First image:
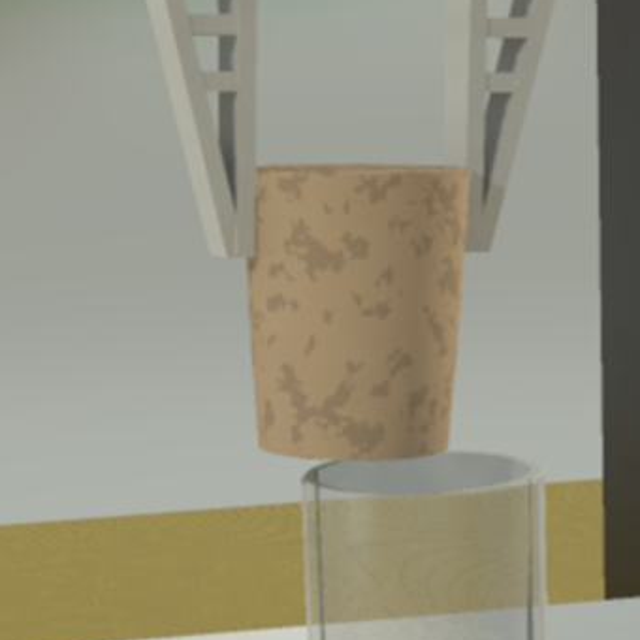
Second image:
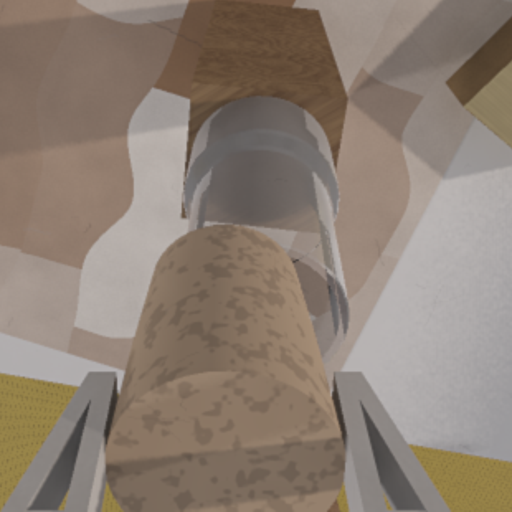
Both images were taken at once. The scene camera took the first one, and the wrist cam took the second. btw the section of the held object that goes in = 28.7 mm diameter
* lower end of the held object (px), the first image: (353, 446)
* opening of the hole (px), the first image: (421, 471)
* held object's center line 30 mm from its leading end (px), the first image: (355, 225)
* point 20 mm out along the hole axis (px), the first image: (417, 323)
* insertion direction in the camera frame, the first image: [0.04, 0.97, 0.23]
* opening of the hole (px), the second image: (260, 318)
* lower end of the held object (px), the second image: (224, 288)
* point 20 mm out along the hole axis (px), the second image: (260, 401)
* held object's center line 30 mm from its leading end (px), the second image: (225, 420)
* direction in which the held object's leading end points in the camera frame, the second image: [0.00, -0.35, 0.94]
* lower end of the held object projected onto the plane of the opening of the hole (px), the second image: (225, 278)
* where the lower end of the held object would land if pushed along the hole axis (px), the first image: (353, 466)
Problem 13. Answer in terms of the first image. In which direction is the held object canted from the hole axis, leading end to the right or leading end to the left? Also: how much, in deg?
left, 3°
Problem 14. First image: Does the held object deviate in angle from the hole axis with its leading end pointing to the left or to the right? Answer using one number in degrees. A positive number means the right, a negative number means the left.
-3
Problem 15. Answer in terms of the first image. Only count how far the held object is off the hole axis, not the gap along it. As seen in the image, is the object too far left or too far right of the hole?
Too far left
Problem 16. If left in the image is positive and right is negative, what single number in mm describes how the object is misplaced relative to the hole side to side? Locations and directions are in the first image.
+9.2 mm
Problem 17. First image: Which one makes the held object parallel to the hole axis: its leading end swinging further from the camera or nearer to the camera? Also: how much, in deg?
further, 2°
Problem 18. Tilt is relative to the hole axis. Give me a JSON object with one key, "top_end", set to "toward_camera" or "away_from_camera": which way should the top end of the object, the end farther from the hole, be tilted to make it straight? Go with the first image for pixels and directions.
{"top_end": "toward_camera"}
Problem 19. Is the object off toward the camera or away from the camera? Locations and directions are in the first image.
away from the camera
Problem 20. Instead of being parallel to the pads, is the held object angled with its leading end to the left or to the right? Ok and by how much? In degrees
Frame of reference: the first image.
0°
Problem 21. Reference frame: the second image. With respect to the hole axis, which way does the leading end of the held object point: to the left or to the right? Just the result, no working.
left
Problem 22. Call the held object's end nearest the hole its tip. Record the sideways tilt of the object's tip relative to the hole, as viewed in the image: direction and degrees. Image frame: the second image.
Left, 3°
